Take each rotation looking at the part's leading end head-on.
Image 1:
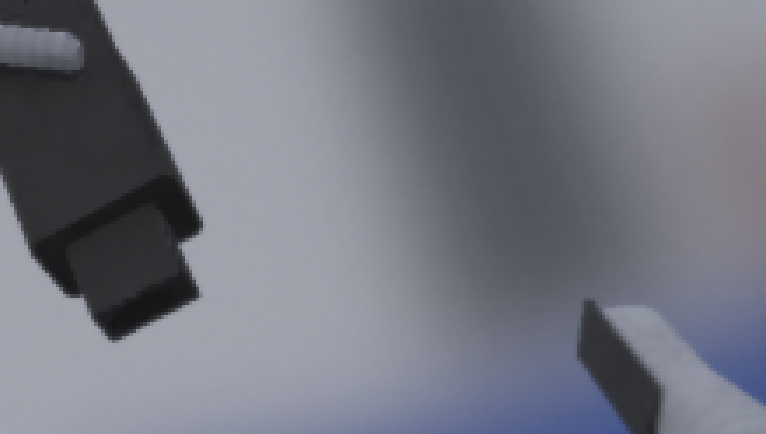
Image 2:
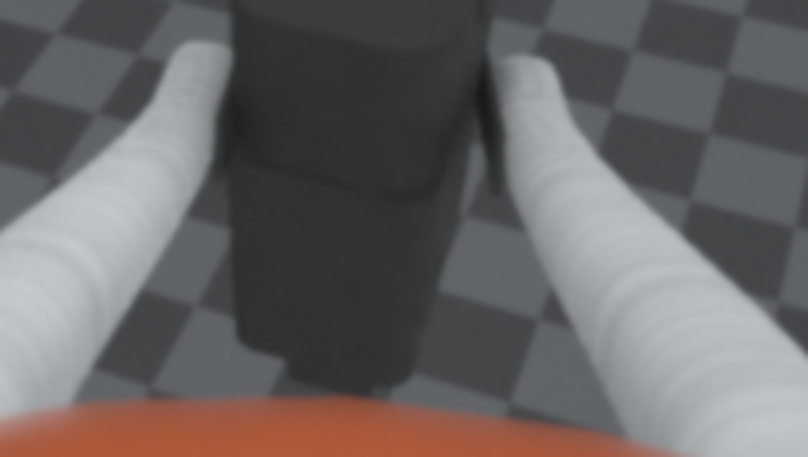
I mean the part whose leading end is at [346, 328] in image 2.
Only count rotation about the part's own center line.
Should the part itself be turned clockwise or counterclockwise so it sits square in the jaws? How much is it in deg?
13.3 degrees clockwise
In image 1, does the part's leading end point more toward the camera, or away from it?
Toward
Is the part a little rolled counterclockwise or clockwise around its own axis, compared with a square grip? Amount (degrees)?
13.3 degrees counterclockwise
